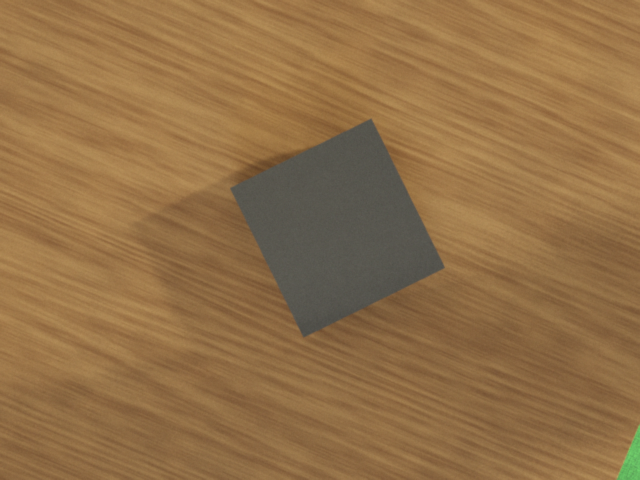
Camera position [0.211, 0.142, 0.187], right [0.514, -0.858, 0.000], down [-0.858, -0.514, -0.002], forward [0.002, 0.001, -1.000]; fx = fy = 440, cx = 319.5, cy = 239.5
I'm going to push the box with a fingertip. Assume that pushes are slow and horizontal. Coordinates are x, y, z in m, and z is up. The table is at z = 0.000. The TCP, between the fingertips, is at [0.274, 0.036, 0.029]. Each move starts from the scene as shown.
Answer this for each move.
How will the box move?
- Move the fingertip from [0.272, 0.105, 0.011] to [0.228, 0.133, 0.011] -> It slides along with almost no turn.
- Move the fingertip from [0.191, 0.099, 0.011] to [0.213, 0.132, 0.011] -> It slides along with almost no turn.
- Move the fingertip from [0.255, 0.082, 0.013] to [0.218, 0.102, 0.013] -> It slides, and turns clockwise by about 20° (seen from above).
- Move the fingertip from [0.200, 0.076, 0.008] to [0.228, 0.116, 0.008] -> It slides, and turns counterclockwise by about 15° (seen from above).
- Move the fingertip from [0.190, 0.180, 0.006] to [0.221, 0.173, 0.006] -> It slides, and turns clockwise by about 20° (seen from above).
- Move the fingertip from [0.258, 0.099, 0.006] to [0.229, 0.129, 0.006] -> It slides along with almost no turn.
